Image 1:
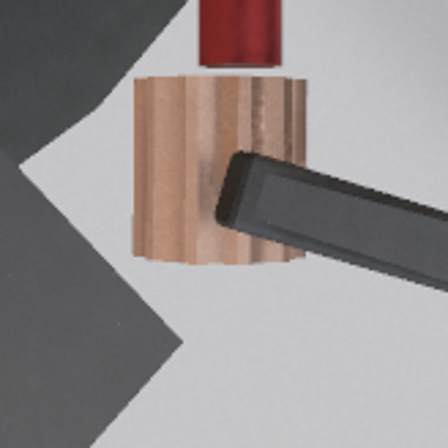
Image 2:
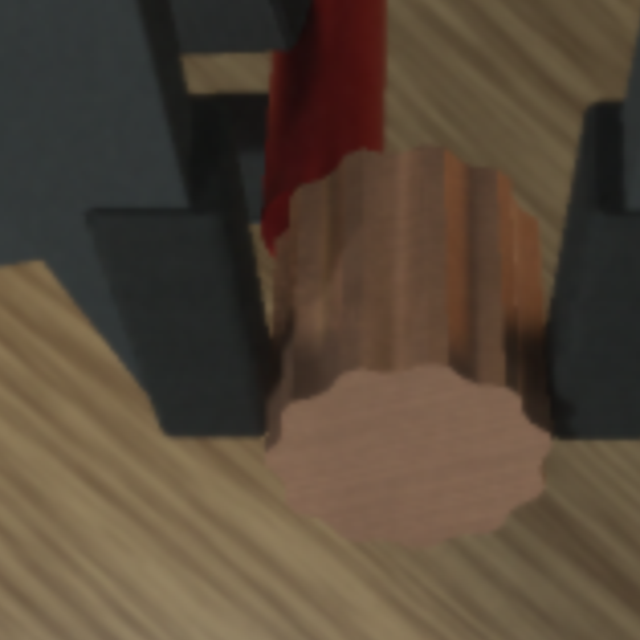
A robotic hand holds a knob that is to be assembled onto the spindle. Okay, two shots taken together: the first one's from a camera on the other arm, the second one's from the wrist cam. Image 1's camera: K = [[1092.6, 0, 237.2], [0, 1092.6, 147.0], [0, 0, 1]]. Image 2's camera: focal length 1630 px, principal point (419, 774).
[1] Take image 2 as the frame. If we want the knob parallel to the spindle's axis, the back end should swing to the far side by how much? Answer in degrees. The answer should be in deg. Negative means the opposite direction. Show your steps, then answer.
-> Leading end at (408, 251)
10 mm back along its center line: (409, 366)
If it were straight, that would be at (408, 365)
The difference has a component of 0.7 px to the far side
At about 11.03 px/mm, that's 0.7 / 11.03 = 0.1 mm
Its back end leans asin(0.1 / 10) = 1° that way, so its leading end points to the near side
Answer: -1

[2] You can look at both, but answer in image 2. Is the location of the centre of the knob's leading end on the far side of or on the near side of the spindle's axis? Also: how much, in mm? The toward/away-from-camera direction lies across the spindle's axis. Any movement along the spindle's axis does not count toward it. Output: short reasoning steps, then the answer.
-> Image 2: leading end at (408, 251), spindle at (322, 232)
Image 1: leading end at (221, 79), spindle at (240, 66)
Let g be the gap along the axis, d the offset away from image 2's camera, and s the offset to the right in image 2
s ≈ 5.7 mm
In image 2 it looks 0.9 mm out along the axis: 0.68 g + 0.73 d - 0.03 s = 0.9
In image 1 it looks 1.4 mm out along the axis: 1.0 g - 0.02 d + 0.06 s = 1.4
Solving: g = 1.1 mm, d = 0.5 mm
Answer: far side, 0.5 mm

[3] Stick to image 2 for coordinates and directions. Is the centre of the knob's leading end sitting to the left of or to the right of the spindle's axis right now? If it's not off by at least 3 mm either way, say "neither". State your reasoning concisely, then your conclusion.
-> Leading end at (408, 251), spindle at (322, 232)
Gap along the axis ≈ 1.1 mm
Pushed straight on, it lands at (408, 239)
Its miss has a component of 85.8 px right
Scale that way ≈ 15.06 px/mm
Offset = 85.8 / 15.06 = 5.7 mm
Answer: right

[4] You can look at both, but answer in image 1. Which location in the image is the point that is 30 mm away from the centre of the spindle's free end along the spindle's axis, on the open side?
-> (239, 375)

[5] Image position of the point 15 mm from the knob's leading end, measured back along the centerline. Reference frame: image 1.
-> (219, 227)

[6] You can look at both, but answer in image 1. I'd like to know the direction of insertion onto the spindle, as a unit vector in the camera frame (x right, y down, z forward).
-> [0.00, -1.00, -0.01]

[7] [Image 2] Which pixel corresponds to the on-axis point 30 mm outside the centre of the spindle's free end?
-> (309, 607)

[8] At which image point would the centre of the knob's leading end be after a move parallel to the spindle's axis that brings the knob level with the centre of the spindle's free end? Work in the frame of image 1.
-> (221, 69)

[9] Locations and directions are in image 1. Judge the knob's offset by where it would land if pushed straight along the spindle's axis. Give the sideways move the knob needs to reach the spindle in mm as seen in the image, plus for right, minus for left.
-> +1.9 mm

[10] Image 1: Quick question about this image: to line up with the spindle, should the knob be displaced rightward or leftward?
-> It should be displaced rightward.

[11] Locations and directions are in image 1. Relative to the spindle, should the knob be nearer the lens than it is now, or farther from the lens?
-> Nearer

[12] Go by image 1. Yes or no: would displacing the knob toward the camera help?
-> Yes
